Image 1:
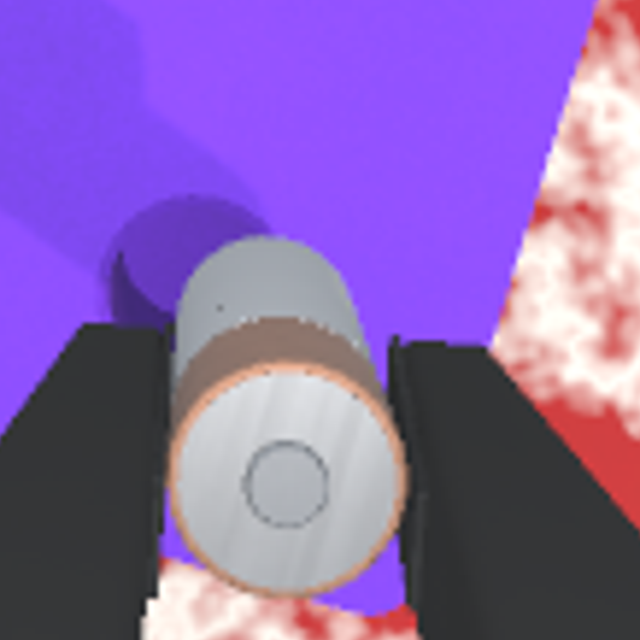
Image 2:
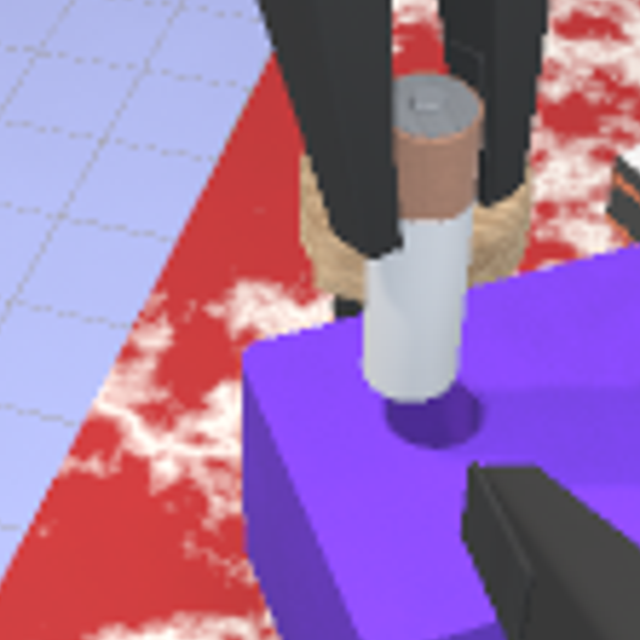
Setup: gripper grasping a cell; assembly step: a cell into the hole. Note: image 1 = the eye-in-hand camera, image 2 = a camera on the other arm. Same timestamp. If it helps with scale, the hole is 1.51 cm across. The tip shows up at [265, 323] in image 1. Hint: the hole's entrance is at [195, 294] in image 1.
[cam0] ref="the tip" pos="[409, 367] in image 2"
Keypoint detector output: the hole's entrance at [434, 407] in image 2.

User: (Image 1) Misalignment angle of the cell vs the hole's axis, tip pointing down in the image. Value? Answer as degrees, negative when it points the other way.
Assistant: 0
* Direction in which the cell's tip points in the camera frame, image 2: [0.08, 0.76, 0.65]
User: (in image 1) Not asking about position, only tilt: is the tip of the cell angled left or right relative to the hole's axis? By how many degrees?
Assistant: 0 degrees
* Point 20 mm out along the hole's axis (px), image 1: [193, 339]
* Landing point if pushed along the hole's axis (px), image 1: [262, 296]
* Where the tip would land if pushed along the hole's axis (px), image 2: [404, 422]
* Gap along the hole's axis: 12.6 mm
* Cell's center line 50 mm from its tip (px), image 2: [428, 104]
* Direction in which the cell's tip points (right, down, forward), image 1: [0.00, -0.03, 1.00]
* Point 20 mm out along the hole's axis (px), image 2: [443, 317]
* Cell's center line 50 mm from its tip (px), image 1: [286, 481]
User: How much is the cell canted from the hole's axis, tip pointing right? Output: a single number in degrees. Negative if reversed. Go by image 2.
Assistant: 0
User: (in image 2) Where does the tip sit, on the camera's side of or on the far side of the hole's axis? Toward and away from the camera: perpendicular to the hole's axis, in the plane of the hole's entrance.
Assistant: Camera's side
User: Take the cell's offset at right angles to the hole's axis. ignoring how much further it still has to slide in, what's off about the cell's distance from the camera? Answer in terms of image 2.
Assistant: it's too close
